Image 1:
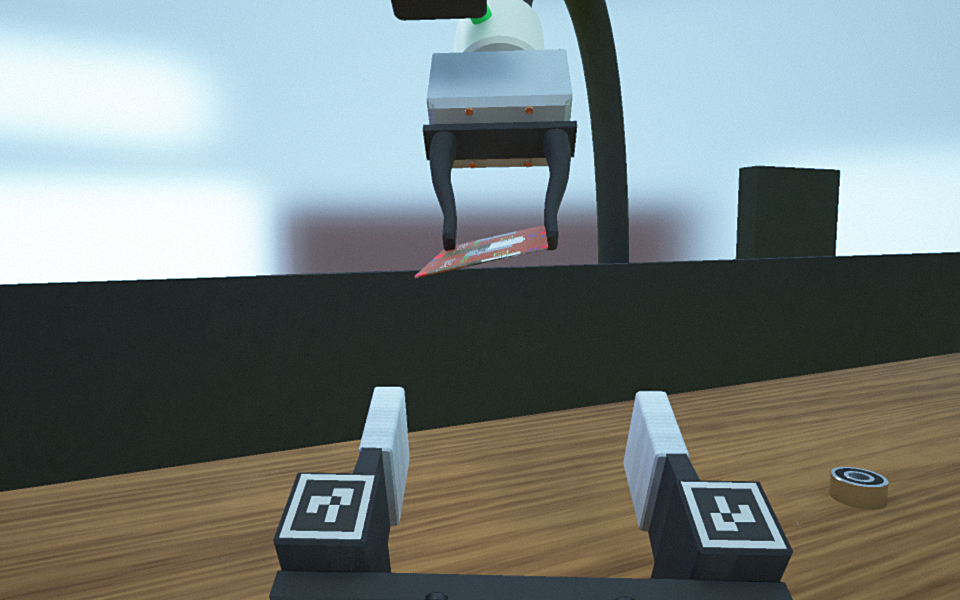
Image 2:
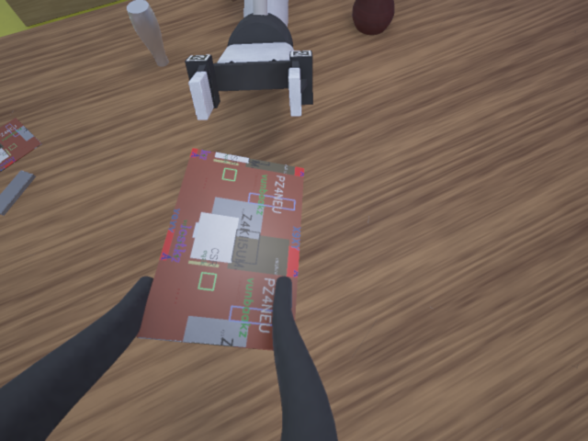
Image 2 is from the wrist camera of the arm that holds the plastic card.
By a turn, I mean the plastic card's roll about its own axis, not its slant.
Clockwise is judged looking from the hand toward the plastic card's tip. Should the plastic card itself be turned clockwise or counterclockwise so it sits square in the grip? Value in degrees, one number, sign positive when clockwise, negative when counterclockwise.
-12
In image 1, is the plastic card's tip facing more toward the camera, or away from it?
Toward
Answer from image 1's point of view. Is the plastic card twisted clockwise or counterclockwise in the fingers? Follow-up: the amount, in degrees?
12° counterclockwise
